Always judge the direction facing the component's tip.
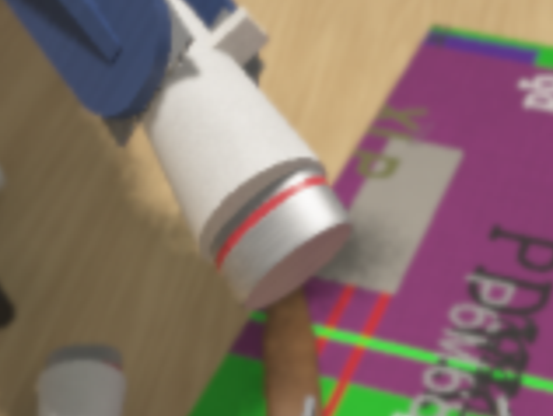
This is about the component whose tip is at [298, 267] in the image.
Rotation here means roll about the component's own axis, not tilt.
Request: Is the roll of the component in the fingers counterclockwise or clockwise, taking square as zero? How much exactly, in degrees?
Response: 17.4° clockwise
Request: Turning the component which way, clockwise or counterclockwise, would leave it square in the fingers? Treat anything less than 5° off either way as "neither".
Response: counterclockwise
